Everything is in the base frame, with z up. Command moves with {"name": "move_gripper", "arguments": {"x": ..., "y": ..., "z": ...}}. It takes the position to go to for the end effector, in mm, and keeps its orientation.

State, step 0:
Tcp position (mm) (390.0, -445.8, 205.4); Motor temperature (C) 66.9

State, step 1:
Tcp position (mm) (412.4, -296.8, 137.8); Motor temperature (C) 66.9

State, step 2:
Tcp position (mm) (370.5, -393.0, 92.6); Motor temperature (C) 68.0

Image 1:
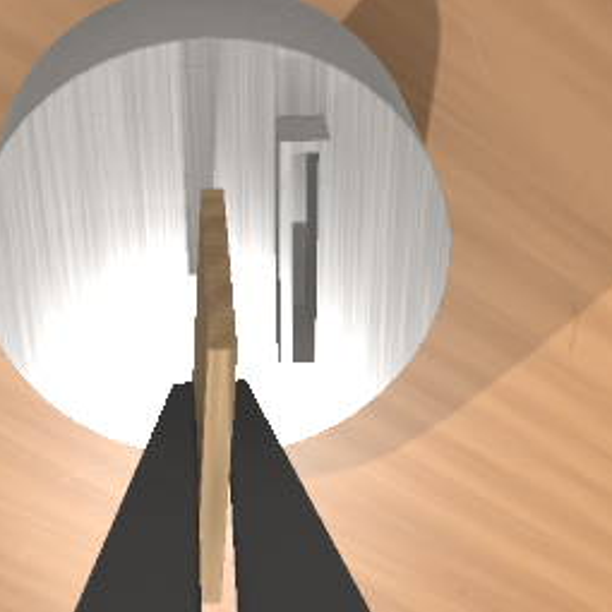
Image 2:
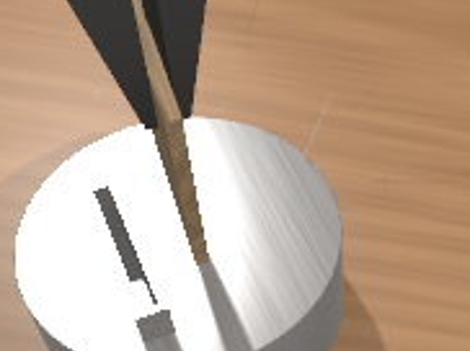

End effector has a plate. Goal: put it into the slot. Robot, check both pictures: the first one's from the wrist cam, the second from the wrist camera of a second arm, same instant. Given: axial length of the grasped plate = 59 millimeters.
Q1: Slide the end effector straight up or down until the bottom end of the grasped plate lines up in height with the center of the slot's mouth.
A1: {"name": "move_gripper", "arguments": {"x": 370.5, "y": -393.0, "z": 86.5}}
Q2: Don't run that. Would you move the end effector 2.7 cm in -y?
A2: {"name": "move_gripper", "arguments": {"x": 370.5, "y": -420.0, "z": 92.6}}
